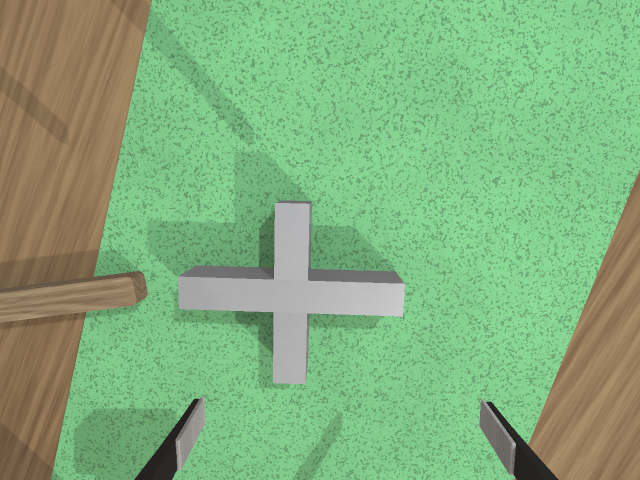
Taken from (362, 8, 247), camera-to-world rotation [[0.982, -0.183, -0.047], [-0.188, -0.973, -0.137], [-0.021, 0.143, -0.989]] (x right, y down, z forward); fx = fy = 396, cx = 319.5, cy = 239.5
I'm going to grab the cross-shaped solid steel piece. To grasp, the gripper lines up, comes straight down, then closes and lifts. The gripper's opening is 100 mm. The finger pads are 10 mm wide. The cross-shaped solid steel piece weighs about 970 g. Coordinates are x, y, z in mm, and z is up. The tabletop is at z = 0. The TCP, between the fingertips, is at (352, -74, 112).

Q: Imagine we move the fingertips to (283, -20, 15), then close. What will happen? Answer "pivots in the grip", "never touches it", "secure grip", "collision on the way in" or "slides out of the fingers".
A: collision on the way in

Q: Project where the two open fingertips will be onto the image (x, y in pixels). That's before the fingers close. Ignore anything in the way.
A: (122, 255) and (289, 255)
